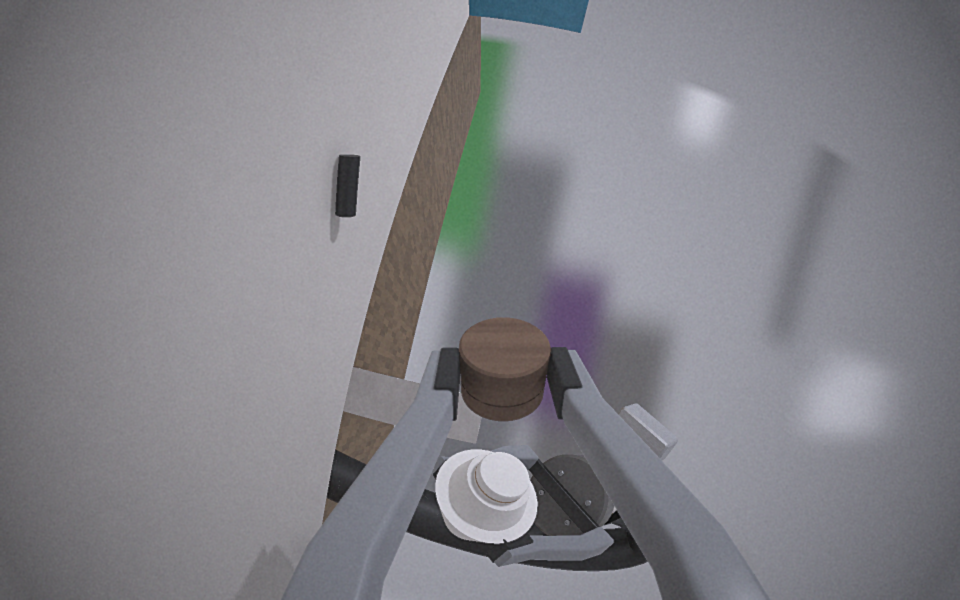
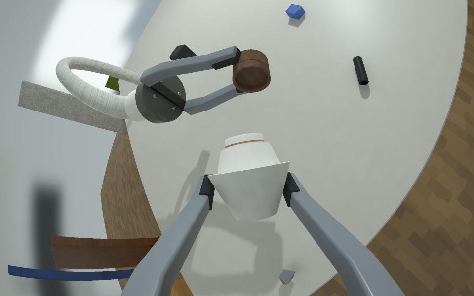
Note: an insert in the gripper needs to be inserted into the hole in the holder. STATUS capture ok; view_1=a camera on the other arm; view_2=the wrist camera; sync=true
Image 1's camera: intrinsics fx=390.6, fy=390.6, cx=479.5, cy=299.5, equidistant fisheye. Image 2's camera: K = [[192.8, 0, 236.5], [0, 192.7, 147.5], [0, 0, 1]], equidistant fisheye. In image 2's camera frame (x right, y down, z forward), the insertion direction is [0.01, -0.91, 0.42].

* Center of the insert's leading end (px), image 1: [505, 473]
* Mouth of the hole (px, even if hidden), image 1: [502, 389]
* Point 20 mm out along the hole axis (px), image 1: [500, 420]
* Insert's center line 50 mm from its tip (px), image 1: [470, 514]
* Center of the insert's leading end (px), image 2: [243, 137]
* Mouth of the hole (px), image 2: [251, 80]
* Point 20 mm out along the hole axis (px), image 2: [252, 98]
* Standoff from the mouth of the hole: 55.2 mm
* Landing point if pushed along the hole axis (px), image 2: [242, 80]
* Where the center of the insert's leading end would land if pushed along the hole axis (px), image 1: [512, 401]
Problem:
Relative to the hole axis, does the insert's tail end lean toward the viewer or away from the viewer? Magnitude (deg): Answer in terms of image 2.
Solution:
Away, 19 degrees
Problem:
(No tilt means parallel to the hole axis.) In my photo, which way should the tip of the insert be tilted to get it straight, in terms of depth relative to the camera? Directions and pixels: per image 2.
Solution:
Away from the camera
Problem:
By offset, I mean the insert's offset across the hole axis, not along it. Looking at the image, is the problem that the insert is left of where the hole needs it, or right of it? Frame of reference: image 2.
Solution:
It's left of it.
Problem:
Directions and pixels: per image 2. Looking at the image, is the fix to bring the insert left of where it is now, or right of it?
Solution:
The fix is to bring it right.
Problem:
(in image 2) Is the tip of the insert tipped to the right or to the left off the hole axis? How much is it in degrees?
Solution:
Left, 9 degrees
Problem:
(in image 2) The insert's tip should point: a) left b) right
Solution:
b
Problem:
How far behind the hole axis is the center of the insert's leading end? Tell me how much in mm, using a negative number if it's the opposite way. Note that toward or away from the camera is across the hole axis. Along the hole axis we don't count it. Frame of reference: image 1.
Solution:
-6.3
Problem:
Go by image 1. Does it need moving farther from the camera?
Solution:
Yes.
